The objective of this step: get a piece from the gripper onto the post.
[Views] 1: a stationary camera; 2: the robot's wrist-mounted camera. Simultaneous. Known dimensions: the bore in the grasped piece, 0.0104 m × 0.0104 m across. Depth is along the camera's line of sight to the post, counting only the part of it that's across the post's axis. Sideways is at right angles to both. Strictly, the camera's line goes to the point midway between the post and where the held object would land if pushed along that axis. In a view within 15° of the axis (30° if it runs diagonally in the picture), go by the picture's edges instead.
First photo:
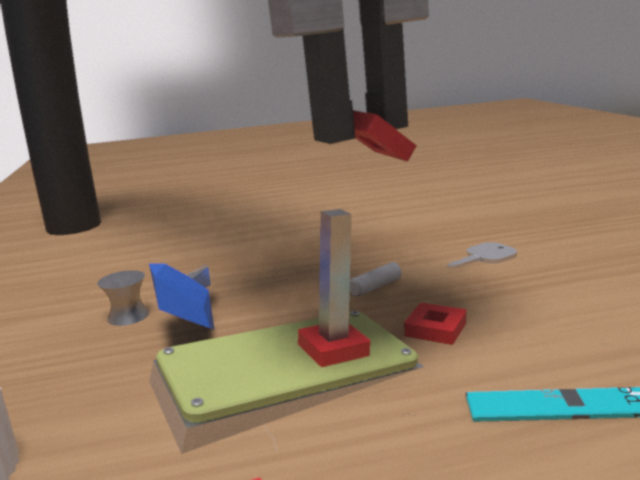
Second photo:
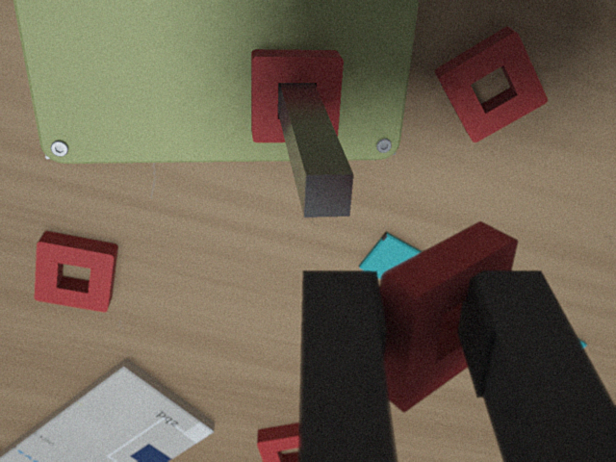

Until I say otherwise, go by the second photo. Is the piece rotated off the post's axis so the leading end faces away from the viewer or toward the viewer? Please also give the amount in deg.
14° toward

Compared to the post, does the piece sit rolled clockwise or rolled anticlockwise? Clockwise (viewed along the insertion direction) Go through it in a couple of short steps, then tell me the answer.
Across its leading end, its midline runs from [418, 356] to [434, 243]
Matched to the post, that would run from [416, 357] to [436, 242]
So it's rolled about 3° anticlockwise
Answer: Anticlockwise

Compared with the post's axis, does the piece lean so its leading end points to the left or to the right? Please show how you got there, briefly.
Leading end at [425, 303]
10 mm back along its center line: [473, 335]
If it were straight, that would be at [444, 343]
The difference has a component of 31.6 px to the right
At about 6.49 px/mm, that's 31.6 / 6.49 = 4.9 mm
Its back end leans asin(4.9 / 10) = 29° that way, so its leading end points to the left
Answer: Left

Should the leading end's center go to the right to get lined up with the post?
No

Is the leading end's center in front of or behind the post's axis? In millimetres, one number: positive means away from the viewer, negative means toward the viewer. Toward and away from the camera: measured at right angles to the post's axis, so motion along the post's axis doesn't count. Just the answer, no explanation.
9.9

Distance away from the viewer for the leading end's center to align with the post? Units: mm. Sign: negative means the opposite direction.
-9.9
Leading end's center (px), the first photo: [371, 142]
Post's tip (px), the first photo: [335, 212]
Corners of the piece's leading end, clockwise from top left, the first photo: [334, 123], [367, 132], [409, 162], [374, 152]
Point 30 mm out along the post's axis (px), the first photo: [337, 139]
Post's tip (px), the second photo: [328, 196]
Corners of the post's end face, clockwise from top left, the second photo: [305, 175], [353, 174], [350, 216], [303, 217]
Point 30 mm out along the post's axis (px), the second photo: [358, 285]
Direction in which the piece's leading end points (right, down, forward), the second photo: [-0.64, -0.43, 0.64]
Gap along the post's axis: 28.6 mm
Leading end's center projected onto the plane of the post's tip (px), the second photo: [386, 218]
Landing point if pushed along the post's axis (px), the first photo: [368, 212]
